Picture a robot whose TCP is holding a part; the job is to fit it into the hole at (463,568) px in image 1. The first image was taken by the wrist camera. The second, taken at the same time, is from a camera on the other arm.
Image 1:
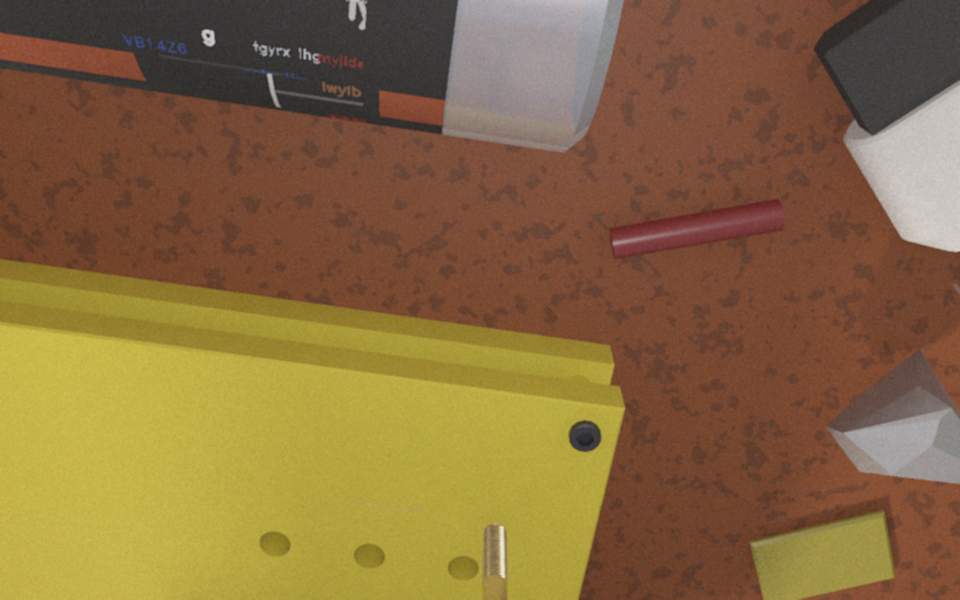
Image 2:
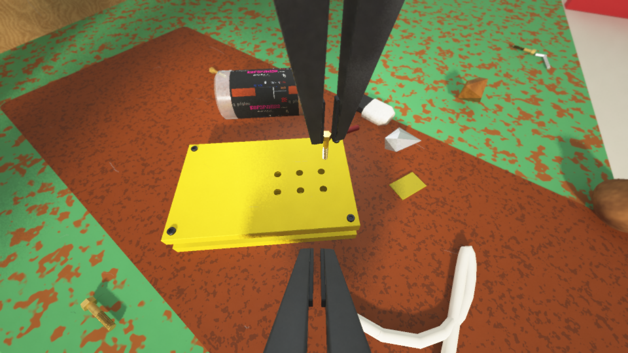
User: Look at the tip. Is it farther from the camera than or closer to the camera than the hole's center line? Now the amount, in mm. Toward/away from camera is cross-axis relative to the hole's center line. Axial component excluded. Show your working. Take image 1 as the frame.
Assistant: Image 1: tip at (494, 532), hole at (463, 568)
Image 2: tip at (325, 157), hole at (321, 171)
Let g be the gap along the axis, d the offset away from image 1's camera, and s the offset to the right in image 1
s ≈ 5.2 mm
In image 1 it looks -6.0 mm out along the axis: 0.63 g + 0.77 d - 0.02 s = -6.0
In image 2 it looks 10.6 mm out along the axis: 0.58 g - 0.78 d + 0.22 s = 10.6
Solving: g = 2.9 mm, d = -10.0 mm
=> Closer, 10.0 mm
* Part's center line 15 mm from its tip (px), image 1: (495, 593)
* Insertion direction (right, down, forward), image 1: [0.02, -0.41, 0.91]
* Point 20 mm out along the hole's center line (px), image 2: (322, 154)
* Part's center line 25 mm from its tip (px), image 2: (326, 134)
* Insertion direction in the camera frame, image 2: [0.00, 0.58, 0.81]
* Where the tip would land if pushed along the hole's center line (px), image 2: (324, 160)
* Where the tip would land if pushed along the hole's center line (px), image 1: (494, 521)
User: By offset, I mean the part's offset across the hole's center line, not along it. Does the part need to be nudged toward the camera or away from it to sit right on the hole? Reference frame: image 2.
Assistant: Toward it
